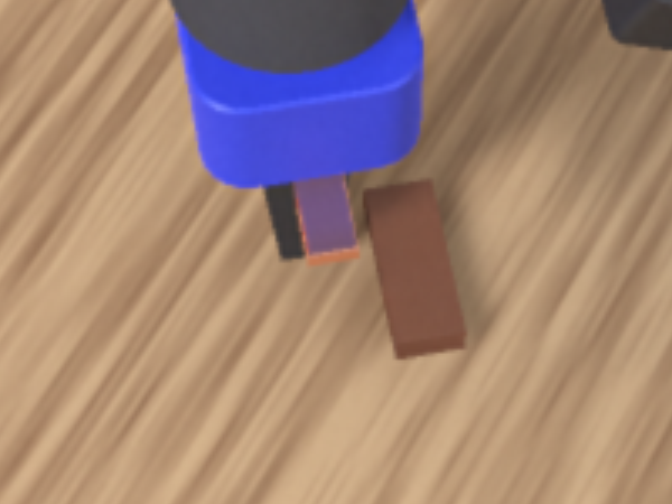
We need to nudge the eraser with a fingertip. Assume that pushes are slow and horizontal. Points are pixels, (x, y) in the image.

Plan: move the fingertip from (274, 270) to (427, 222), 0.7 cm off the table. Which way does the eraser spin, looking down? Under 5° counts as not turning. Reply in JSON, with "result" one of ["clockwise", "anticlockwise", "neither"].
{"result": "clockwise"}
